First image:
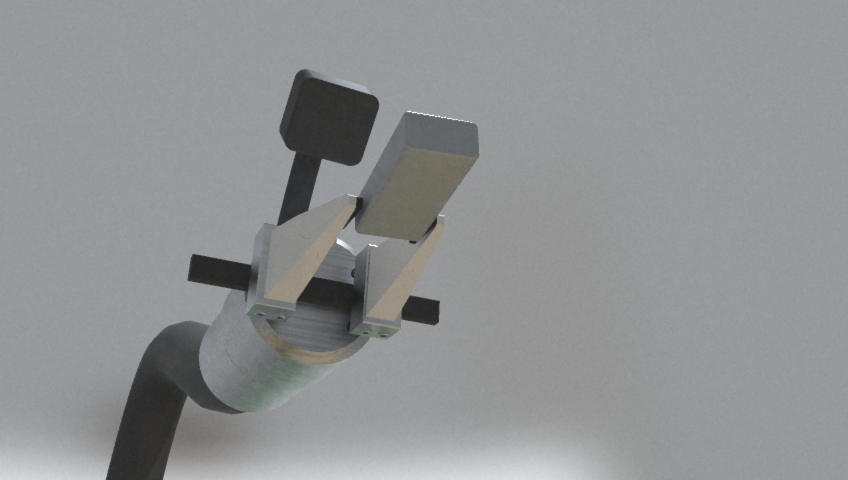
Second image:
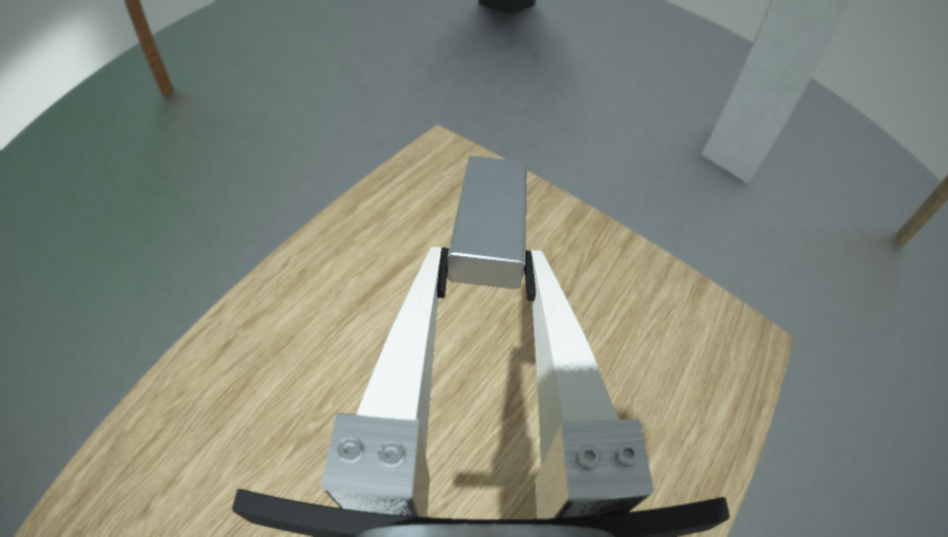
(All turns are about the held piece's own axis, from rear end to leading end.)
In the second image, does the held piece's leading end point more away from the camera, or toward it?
Away
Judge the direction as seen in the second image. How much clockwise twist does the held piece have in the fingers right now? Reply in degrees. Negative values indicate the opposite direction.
+2
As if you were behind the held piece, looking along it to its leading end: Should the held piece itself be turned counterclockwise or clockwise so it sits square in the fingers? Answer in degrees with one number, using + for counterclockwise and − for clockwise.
+2
